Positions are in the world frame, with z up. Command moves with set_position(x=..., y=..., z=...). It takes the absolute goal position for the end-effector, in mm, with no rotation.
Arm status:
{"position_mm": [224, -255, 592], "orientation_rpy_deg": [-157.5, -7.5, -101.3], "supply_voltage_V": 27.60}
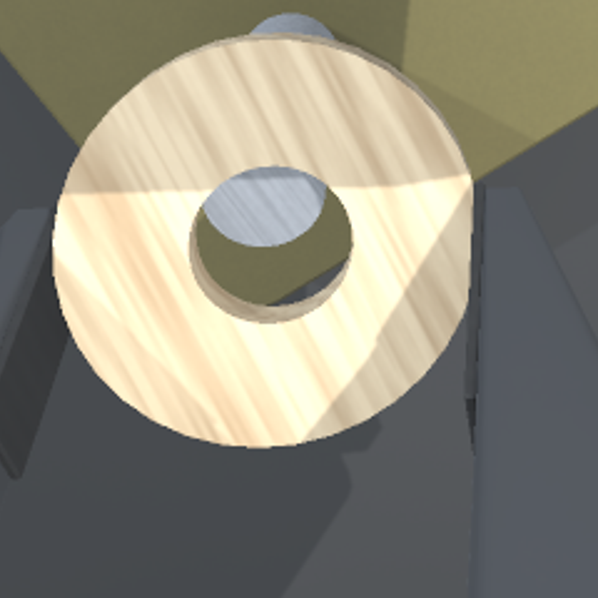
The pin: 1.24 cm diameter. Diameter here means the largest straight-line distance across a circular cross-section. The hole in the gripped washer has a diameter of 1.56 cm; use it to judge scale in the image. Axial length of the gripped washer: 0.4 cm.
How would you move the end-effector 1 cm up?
set_position(x=224, y=-255, z=602)
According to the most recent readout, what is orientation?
[-157.5, -7.5, -101.3]
